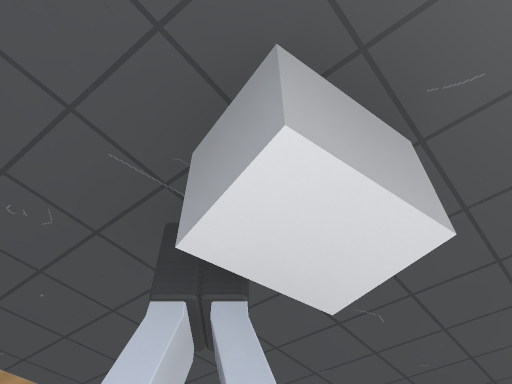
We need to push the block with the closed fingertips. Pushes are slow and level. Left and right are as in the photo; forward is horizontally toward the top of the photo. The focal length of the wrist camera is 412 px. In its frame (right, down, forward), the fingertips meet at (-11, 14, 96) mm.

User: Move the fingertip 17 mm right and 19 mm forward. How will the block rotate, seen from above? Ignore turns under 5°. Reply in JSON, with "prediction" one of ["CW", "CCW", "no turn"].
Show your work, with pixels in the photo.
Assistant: The push goes from (209, 252) to (284, 191).
In the photo, it goes mostly right.
The center of mass is at (306, 188). Projected to the push's height, it's at (303, 172).
The push's line passes through the center of mass.
Pushing right, through the center of mass, slides it with almost no turn.
Answer: {"prediction": "no turn"}
